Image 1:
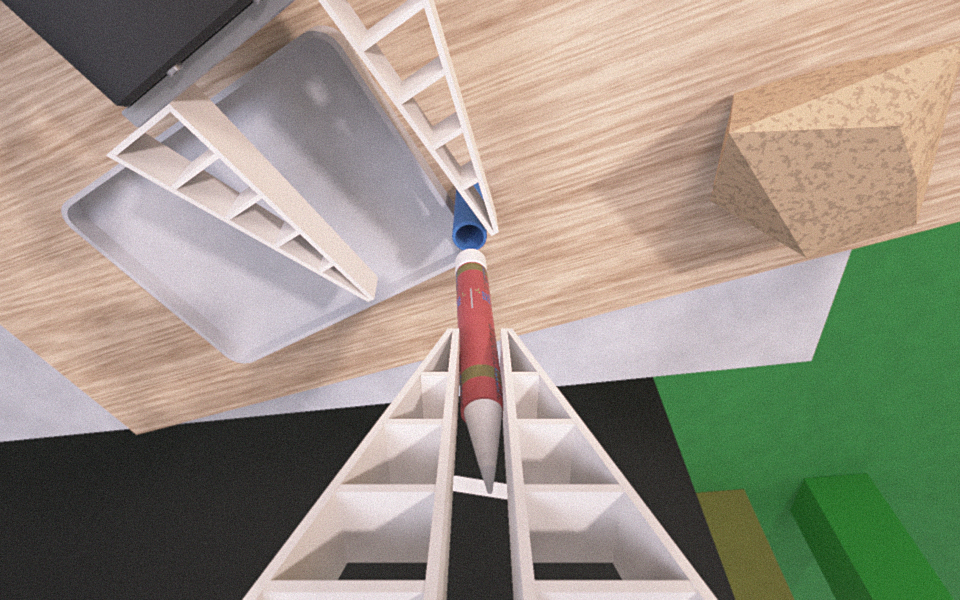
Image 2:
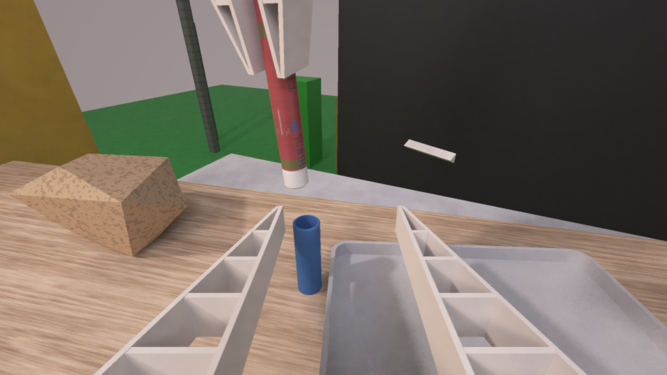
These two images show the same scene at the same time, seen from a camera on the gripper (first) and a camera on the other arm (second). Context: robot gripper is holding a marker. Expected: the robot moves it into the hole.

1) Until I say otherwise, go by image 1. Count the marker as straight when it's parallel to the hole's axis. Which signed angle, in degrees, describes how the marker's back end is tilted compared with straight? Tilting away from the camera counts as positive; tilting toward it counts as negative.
-2°

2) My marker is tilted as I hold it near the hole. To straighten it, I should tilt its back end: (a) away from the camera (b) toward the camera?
a

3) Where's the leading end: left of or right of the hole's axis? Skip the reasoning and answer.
right

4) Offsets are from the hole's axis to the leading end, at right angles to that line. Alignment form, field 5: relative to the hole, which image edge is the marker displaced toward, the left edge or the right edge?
Right edge

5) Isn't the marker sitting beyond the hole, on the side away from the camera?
No

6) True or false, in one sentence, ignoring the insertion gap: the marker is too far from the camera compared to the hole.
False, it is not too far from the camera.

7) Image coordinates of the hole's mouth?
(469, 237)

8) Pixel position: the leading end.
(470, 260)

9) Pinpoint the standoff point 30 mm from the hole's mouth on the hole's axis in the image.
(468, 280)

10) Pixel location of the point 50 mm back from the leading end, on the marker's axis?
(478, 353)

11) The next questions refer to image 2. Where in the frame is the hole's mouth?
(306, 222)

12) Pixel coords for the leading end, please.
(297, 184)

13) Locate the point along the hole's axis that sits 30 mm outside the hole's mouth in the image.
(303, 169)

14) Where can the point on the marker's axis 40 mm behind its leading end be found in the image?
(284, 94)

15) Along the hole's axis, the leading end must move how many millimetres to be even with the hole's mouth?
24 mm

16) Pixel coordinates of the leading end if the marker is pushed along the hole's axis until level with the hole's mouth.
(299, 225)

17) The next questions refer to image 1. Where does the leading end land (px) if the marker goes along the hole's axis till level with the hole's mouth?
(471, 227)

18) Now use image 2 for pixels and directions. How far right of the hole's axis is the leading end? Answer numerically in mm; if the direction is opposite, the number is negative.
-3

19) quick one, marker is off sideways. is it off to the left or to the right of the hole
to the left
